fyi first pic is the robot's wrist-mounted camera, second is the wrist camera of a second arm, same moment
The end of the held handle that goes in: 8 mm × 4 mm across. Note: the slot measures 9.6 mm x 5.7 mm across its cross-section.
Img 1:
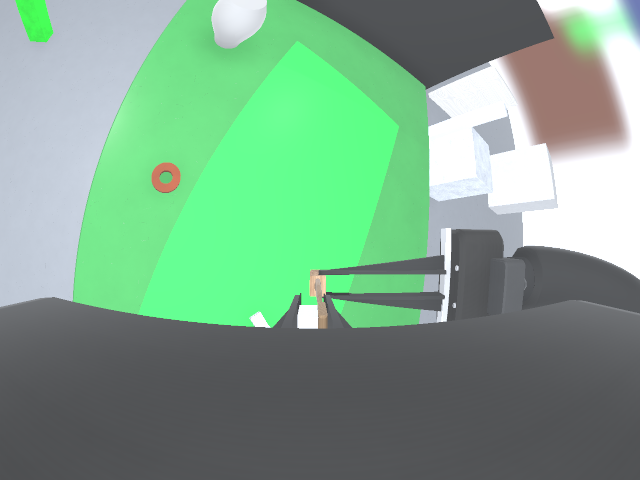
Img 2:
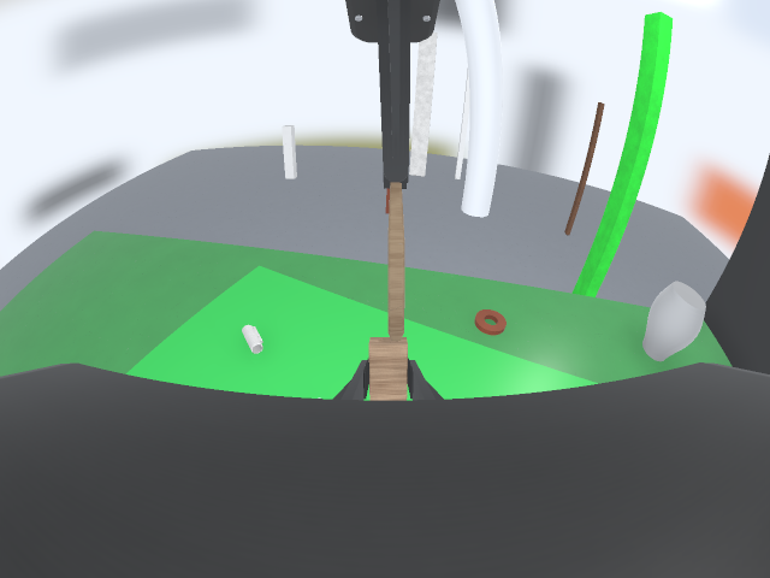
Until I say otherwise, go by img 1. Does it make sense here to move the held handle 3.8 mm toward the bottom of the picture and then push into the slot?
Yes. It's already straight, so go ahead.
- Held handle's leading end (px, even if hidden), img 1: (317, 282)
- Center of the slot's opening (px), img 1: (317, 286)
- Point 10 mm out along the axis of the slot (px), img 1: (318, 288)
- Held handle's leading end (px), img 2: (396, 340)
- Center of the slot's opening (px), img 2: (388, 340)
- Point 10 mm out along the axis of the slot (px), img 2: (388, 320)
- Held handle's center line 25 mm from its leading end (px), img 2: (396, 289)
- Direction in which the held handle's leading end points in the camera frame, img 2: [0.00, 0.99, 0.11]
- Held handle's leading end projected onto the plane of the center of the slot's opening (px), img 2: (396, 340)
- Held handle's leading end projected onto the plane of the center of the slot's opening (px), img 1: (317, 282)

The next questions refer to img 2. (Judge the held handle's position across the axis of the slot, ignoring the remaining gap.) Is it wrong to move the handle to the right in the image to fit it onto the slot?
Yes

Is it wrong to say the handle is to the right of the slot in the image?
No
